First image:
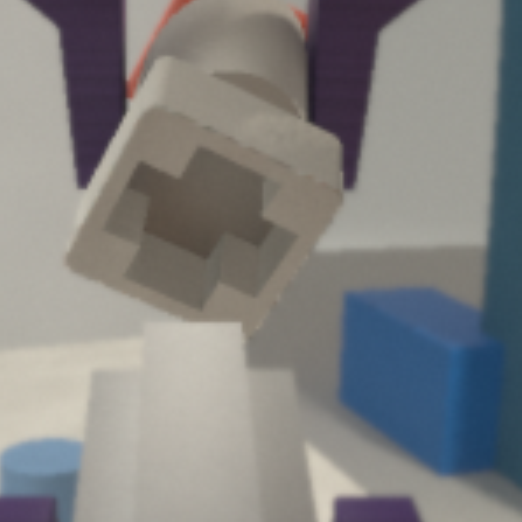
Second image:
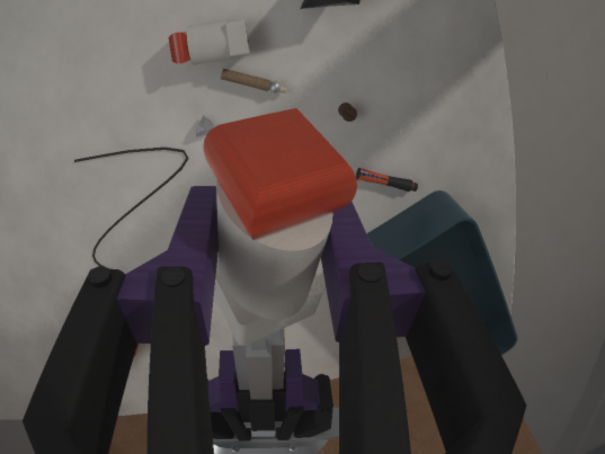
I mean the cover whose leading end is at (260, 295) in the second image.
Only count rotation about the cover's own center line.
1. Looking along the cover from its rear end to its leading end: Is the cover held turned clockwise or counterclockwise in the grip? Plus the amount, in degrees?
26 deg counterclockwise
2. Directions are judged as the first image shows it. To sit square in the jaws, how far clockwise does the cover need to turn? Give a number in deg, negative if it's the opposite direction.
-26
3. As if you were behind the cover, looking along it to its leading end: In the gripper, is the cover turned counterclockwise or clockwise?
Counterclockwise
